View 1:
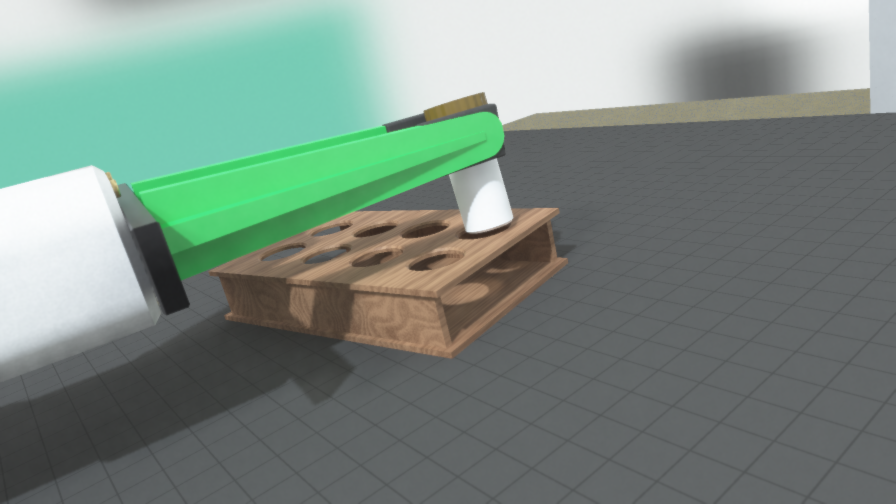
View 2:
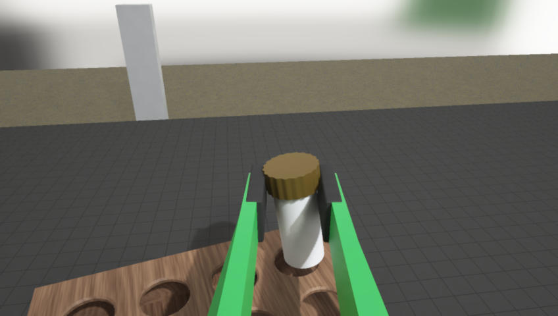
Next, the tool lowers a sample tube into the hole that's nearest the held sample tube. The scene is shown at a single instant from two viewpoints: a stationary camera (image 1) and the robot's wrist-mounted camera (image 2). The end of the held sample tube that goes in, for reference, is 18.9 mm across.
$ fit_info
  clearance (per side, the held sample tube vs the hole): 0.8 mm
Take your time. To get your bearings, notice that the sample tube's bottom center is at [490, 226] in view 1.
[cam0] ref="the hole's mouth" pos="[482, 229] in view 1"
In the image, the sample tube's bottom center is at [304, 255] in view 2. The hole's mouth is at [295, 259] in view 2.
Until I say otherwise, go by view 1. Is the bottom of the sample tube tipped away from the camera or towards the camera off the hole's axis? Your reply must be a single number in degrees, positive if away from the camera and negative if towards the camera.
-7
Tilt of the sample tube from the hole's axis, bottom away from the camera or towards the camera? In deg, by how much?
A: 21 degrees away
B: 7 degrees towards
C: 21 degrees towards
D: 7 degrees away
B
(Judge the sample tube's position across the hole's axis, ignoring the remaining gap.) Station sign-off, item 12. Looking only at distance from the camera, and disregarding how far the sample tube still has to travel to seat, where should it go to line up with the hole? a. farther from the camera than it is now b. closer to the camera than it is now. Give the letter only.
a
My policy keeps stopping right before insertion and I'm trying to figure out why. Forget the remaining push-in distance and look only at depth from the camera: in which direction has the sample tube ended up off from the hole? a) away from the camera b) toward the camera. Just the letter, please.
b
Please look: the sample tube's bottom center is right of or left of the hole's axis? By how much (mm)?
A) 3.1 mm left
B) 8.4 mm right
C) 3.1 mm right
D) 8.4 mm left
C
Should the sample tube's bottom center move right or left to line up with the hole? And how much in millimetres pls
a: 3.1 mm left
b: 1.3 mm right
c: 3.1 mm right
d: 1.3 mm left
a
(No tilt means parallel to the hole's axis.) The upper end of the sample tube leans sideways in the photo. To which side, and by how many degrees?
Left, 4°
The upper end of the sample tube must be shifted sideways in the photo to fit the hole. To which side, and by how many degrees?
Right, 4°
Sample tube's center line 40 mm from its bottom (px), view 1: [460, 124]
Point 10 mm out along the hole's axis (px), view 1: [477, 204]
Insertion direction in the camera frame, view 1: [0.22, 0.93, 0.30]
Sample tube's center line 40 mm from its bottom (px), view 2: [293, 183]
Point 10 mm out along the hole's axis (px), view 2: [296, 242]
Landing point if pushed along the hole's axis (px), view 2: [304, 257]
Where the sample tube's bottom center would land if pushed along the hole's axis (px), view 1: [490, 229]
